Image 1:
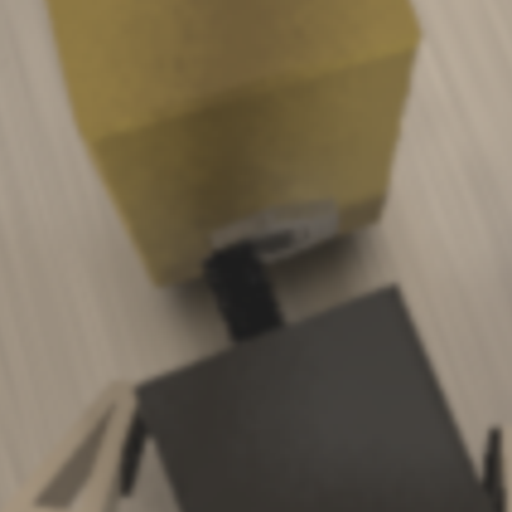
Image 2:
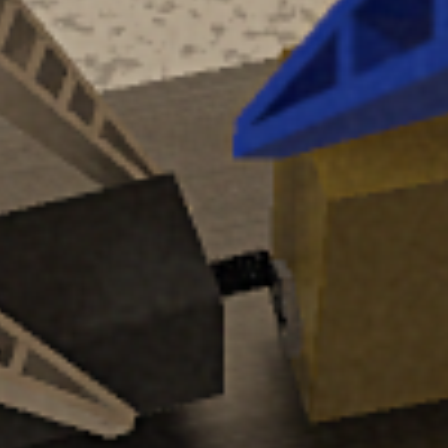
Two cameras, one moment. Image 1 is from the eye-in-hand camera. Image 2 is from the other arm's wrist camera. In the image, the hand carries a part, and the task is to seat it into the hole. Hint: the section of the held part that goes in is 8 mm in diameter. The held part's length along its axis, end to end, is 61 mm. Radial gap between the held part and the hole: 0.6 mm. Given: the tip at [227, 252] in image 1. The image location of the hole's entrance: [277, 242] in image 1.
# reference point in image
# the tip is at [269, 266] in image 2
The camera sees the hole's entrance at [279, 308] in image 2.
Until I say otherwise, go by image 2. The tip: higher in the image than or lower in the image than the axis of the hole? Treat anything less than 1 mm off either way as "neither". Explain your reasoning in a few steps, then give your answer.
Tip at [269, 266], hole at [279, 308]
Gap along the axis ≈ 0.6 mm
Pushed straight in, it lands at [272, 266]
Its miss has a component of 43.2 px toward the top of the picture
Scale that way ≈ 5.19 px/mm
Offset = 43.2 / 5.19 = 8.3 mm
Answer: Higher
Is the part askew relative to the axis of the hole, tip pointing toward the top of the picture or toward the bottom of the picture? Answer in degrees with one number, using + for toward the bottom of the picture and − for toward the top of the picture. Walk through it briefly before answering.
Tip at [269, 266]
30 mm back along its center line: [119, 304]
If it were straight, that would be at [116, 294]
The difference has a component of 11.0 px toward the bottom of the picture
At about 5.24 px/mm, that's 11.0 / 5.24 = 2.1 mm
Its rear end leans asin(2.1 / 30) = 4° that way, so its tip points toward the top of the picture
Answer: -4
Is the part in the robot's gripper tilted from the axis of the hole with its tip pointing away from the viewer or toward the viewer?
Away
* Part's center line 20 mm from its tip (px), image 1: [285, 399]
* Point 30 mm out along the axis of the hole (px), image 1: [346, 463]
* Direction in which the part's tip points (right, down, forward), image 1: [-0.38, -0.87, 0.31]
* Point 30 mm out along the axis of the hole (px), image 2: [126, 336]
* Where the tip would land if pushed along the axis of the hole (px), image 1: [226, 247]
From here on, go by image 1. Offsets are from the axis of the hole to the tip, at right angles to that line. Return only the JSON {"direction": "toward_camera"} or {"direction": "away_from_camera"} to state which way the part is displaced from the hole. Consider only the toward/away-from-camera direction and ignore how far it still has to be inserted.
{"direction": "toward_camera"}
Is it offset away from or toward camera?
Toward
